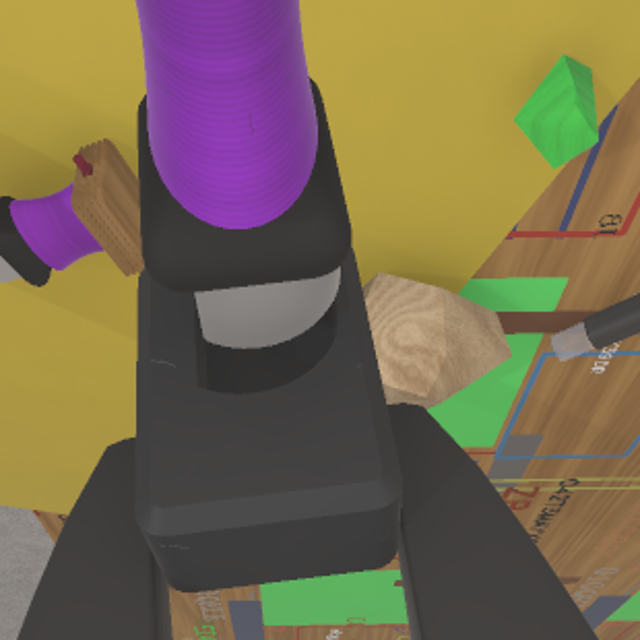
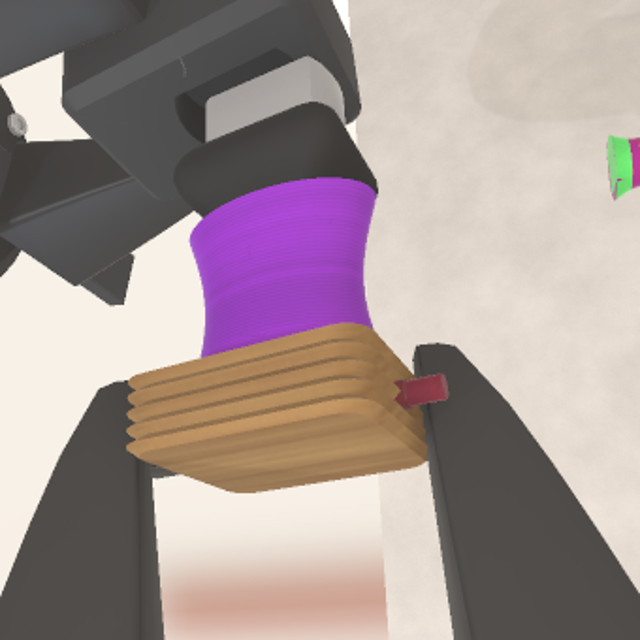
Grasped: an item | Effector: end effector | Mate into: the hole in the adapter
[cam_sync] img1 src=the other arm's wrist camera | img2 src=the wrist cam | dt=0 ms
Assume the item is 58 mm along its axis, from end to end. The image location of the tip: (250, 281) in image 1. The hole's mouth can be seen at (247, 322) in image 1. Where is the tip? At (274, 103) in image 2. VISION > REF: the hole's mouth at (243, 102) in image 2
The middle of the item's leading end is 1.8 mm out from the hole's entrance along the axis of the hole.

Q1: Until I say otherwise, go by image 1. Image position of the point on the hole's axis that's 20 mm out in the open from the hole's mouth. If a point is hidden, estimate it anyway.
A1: (220, 175)

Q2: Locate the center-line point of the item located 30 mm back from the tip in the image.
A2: (221, 32)

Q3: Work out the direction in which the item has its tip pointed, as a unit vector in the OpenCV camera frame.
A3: [0.04, 0.48, 0.88]

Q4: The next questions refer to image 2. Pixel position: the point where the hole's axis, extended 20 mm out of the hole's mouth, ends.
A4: (251, 204)

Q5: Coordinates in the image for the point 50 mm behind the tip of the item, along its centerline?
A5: (285, 401)

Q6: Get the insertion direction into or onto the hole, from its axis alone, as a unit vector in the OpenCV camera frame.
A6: [-0.09, -0.93, 0.34]

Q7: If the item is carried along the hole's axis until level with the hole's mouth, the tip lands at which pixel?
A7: (274, 95)

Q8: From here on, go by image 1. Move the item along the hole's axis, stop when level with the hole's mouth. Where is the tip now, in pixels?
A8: (252, 293)

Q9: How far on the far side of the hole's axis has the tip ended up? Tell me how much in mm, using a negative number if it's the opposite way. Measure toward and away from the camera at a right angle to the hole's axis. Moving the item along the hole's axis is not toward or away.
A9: 4.8

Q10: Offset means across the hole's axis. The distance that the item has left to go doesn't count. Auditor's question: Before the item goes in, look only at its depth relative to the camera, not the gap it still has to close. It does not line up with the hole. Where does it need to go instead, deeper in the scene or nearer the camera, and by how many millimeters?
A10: Nearer the camera, 4.8 mm

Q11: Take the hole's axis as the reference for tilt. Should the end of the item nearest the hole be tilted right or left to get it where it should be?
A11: right

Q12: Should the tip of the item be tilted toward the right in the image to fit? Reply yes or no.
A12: yes

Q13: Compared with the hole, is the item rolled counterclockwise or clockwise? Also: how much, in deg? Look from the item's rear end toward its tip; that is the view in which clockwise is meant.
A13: counterclockwise, 1°

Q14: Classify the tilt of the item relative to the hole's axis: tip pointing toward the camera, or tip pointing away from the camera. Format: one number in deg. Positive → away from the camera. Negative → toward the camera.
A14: 4

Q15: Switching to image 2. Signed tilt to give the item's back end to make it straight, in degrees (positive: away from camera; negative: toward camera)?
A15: -4°

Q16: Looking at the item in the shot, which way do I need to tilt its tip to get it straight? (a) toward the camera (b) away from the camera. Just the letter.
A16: b
